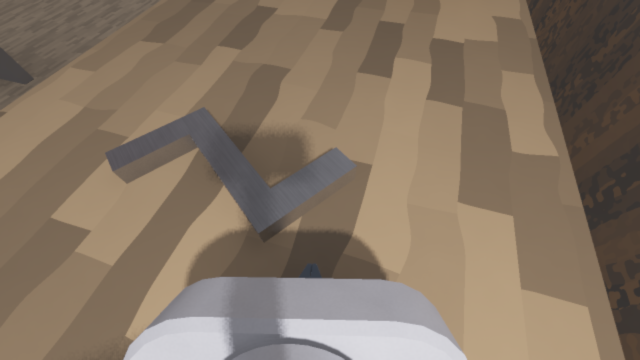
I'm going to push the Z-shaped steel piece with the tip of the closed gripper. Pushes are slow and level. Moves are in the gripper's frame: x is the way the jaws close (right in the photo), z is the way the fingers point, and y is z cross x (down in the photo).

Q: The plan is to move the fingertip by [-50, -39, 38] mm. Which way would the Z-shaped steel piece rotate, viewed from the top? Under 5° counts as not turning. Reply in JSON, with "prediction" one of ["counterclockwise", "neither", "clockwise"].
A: {"prediction": "neither"}

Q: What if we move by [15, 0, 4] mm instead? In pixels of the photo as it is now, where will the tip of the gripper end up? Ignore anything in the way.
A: [336, 263]

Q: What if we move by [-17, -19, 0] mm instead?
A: [284, 237]

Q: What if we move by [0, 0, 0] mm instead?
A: [312, 266]
